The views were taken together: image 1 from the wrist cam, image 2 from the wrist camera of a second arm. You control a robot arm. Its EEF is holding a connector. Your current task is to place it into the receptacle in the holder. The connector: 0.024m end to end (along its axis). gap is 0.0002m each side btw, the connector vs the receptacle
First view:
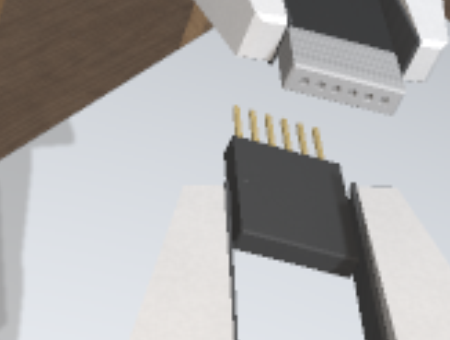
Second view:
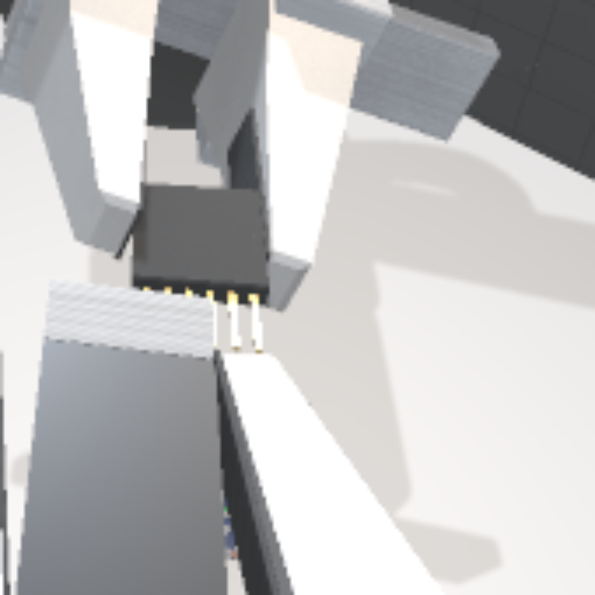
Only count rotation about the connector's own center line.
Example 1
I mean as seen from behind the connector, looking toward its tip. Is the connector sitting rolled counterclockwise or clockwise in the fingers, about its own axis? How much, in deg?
19° clockwise
